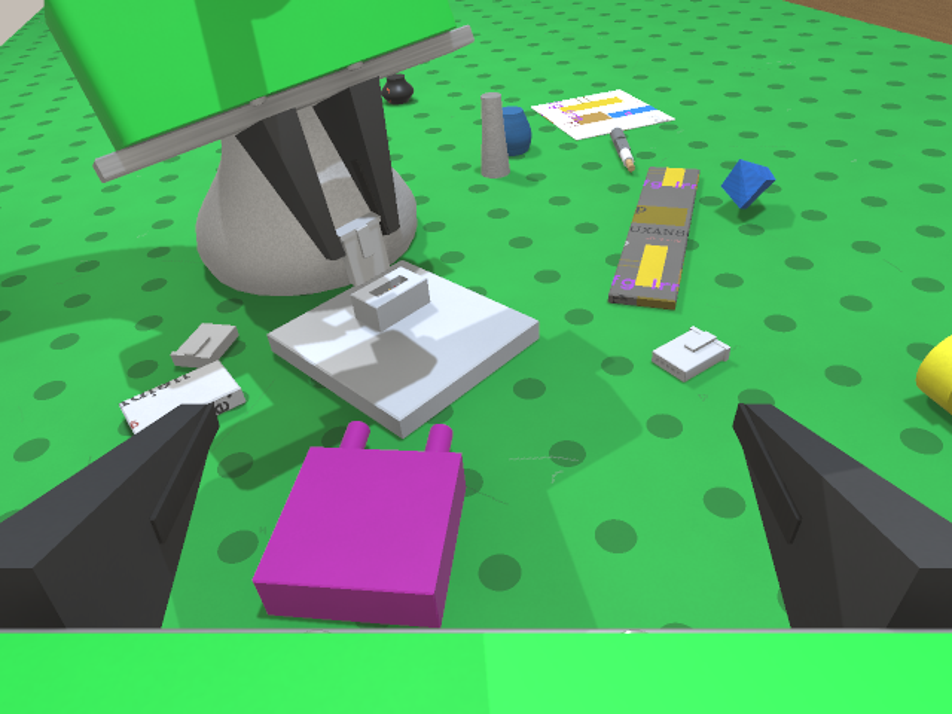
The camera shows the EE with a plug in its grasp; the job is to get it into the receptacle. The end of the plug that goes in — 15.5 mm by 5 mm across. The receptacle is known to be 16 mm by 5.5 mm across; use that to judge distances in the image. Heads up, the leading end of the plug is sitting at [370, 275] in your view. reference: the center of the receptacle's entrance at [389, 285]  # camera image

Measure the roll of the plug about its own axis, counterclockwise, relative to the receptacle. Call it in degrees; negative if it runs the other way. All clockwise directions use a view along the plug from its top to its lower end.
-5
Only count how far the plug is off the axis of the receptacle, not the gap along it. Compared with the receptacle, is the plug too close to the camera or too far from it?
Too close
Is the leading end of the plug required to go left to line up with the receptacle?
No
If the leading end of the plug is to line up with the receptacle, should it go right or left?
Right
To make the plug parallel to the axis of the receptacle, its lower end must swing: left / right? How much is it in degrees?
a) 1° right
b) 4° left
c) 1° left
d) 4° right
b
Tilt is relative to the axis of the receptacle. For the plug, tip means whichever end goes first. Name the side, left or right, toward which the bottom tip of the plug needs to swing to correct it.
left
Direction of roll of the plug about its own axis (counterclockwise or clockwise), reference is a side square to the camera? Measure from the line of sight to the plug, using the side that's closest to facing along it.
Counterclockwise
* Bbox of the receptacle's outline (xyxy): [368, 274, 409, 297]
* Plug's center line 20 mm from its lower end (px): [357, 228]
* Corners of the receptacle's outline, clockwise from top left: [368, 292], [399, 274], [409, 279], [377, 297]
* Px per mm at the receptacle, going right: 2.6
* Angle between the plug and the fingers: 22°
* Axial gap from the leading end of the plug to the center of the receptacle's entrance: 8 mm
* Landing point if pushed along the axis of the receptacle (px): [374, 294]
